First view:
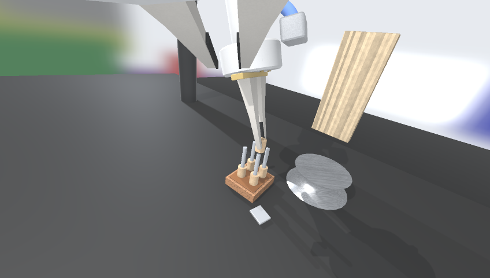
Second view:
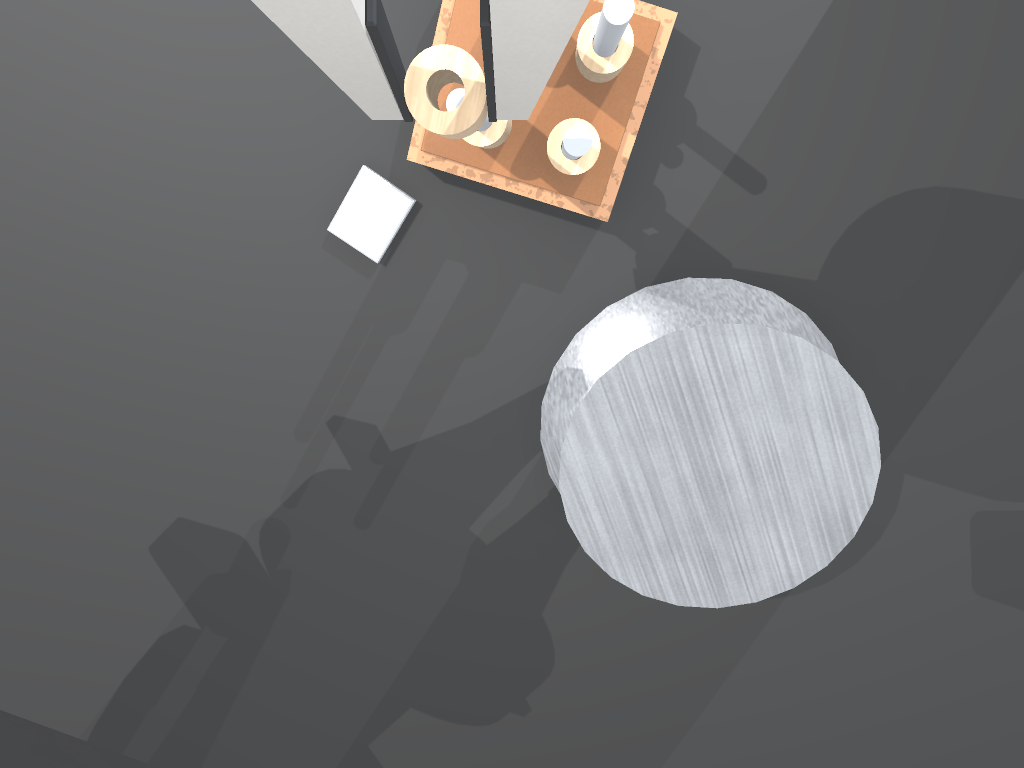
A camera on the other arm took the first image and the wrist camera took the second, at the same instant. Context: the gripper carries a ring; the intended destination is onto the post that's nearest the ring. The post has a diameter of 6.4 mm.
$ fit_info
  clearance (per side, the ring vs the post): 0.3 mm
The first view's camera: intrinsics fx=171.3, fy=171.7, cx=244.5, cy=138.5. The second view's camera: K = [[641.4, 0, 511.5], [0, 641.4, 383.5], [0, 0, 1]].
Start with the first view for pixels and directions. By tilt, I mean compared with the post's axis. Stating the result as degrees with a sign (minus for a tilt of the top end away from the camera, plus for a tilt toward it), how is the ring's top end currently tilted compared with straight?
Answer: -4°
